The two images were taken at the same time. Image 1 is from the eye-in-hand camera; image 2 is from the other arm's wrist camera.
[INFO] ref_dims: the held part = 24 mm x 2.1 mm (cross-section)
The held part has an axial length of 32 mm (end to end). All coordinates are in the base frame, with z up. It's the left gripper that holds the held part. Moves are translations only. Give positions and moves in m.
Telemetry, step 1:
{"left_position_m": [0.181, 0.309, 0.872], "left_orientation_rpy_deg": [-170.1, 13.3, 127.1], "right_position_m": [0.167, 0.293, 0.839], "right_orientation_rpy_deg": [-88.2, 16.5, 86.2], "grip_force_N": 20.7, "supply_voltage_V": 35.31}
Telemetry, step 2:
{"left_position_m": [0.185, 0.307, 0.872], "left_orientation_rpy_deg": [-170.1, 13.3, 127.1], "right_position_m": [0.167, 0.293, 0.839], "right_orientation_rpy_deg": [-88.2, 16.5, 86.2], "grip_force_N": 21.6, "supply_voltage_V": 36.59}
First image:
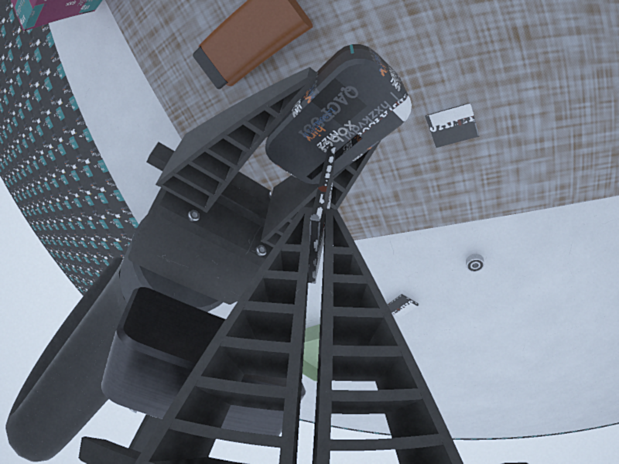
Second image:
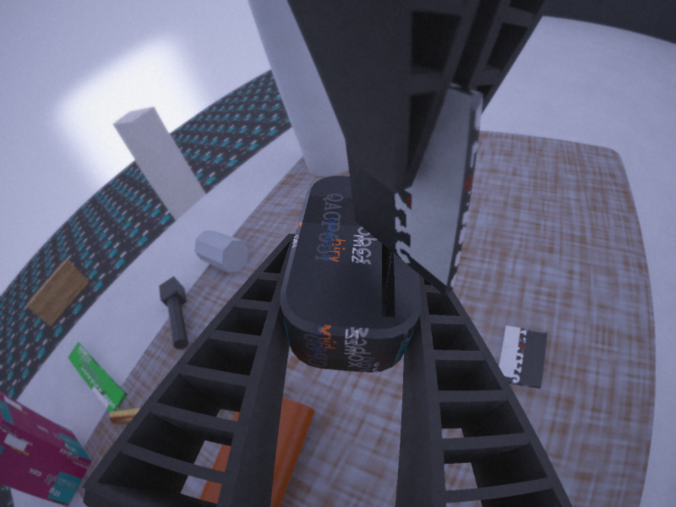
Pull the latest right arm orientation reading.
[-88.2, 16.5, 86.2]
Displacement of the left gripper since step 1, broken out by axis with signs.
[0.004, -0.002, 0.000]
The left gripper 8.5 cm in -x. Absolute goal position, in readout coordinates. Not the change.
[0.100, 0.307, 0.872]
